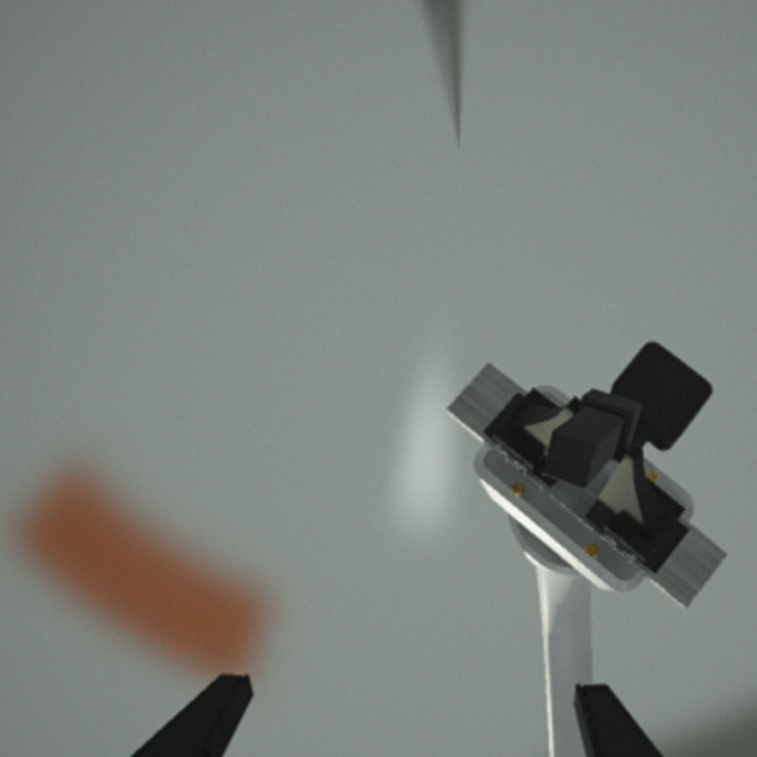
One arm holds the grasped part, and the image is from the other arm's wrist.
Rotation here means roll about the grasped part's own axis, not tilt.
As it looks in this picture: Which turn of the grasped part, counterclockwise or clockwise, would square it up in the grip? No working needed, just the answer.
clockwise
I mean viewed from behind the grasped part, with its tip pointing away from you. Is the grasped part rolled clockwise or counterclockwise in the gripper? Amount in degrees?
clockwise, 20°
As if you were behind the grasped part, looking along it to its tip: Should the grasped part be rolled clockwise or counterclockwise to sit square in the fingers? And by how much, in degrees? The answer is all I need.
counterclockwise, 20°
